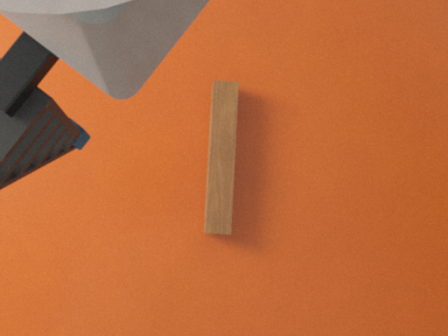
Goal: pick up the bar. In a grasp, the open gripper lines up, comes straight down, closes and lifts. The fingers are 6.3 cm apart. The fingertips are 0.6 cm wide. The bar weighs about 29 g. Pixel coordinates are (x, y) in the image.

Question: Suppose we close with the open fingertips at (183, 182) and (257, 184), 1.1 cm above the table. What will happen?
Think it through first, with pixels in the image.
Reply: Way in: clear.
The fingers overlap it by 0.7 cm from their tips.
Width at the pads: 2.1 cm
Once gripped, the pads press on it head-on.
Weight: about 29 g
Center of mass: (221, 158), 2.2 cm horizontally from the middle of where it's gripped
The pads can hold that.
Answer: It's held firmly, and lifts cleanly.
